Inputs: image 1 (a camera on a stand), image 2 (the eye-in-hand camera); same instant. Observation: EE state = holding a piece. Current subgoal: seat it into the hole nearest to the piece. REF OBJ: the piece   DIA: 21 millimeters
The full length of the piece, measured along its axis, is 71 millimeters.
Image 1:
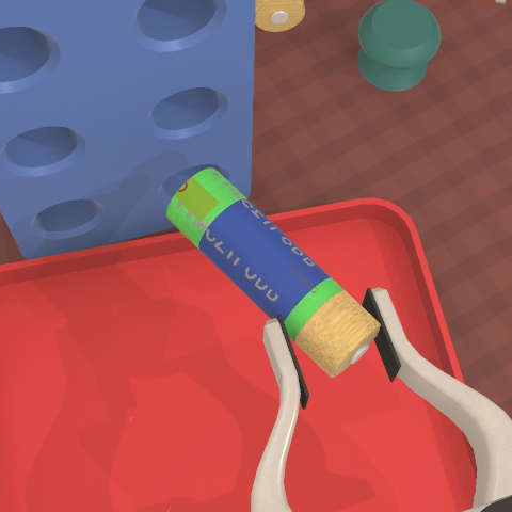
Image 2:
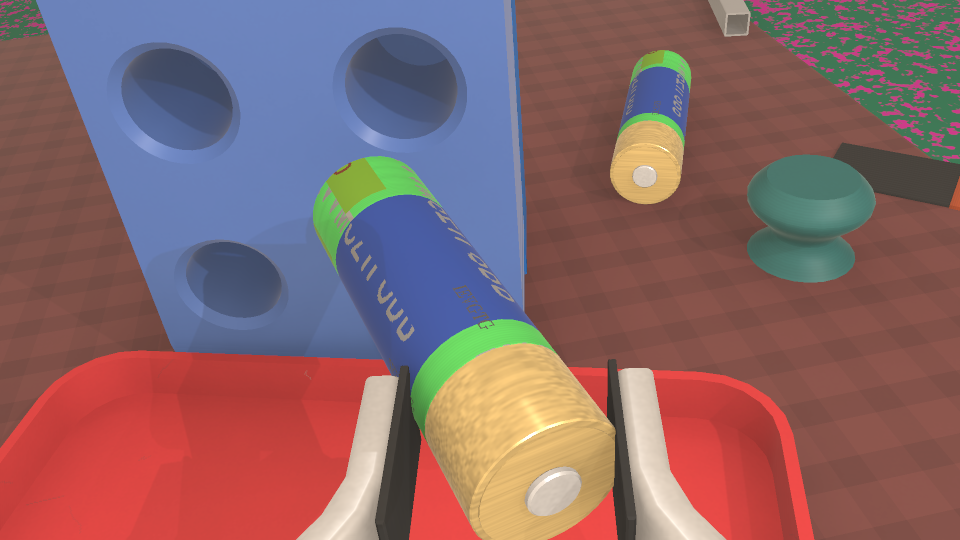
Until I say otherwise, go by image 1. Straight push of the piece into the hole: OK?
Not yet. Tilt the piece's back end 26 degrees left and 5 degrees toward the camera, pivoting on its tip. Shift the piece 6.8 mm right and 12.6 mm toward the camera. Then slide it straight in.
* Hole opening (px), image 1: (187, 114)
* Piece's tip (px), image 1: (190, 193)
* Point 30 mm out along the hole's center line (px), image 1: (217, 199)
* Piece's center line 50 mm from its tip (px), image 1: (307, 304)
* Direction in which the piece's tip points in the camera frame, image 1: [-0.70, -0.67, 0.24]
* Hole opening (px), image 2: (399, 93)
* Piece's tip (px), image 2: (369, 208)
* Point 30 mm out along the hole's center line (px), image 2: (378, 173)
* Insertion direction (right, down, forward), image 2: [0.04, -0.60, 0.80]
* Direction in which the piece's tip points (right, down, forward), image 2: [-0.41, -0.54, 0.74]
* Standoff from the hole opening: 19.0 mm
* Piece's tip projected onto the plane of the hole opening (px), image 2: (383, 156)
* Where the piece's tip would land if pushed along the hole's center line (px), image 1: (173, 142)
